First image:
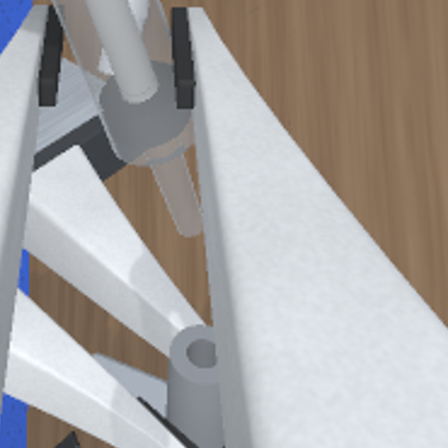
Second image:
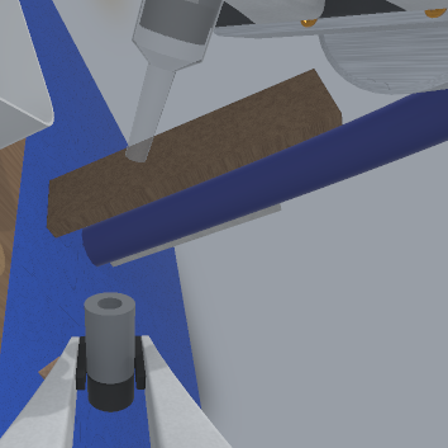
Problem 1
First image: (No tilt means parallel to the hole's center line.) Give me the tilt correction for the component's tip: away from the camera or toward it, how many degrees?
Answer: Toward the camera, 7°
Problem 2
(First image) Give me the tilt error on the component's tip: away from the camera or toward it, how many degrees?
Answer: Away from the camera, 7°
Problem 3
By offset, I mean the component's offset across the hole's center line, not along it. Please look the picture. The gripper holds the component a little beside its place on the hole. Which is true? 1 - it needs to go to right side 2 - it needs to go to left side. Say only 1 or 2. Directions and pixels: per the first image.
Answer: 1
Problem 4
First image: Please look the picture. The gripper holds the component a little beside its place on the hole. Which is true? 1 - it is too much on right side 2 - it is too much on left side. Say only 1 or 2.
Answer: 2
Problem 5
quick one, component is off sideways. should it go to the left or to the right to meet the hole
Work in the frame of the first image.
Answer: to the right
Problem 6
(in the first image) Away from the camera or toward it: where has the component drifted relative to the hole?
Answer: Toward it
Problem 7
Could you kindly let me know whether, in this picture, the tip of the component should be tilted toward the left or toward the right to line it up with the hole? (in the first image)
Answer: The tip should be tilted toward the left.
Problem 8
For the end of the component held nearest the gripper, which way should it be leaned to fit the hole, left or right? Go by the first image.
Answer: right
